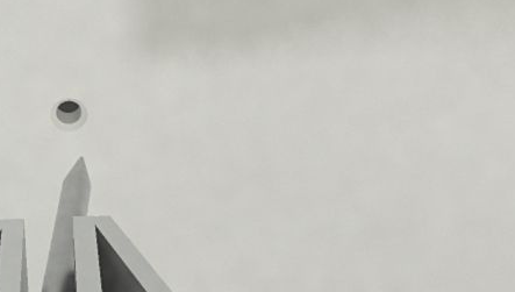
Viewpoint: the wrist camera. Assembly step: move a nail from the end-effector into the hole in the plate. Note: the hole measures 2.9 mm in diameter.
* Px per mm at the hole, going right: 8.9
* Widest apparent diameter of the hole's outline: 26 px
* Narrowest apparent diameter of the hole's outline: 23 px
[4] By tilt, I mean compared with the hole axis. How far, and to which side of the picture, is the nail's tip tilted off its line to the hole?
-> 9° to the right
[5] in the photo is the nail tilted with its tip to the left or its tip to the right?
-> right
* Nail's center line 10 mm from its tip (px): (68, 232)
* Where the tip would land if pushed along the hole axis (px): (76, 88)
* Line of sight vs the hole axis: 28°
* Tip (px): (81, 158)
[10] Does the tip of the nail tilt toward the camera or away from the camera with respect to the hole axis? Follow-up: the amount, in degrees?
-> 7° toward
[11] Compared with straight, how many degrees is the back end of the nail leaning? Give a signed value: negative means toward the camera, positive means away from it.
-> +7°
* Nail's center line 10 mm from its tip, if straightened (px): (86, 221)
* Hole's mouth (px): (68, 115)
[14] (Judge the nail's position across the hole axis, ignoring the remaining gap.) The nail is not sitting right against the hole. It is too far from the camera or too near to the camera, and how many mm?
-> Too near to the camera, by 3 mm.
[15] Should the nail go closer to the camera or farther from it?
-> Farther
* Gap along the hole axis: 15 mm
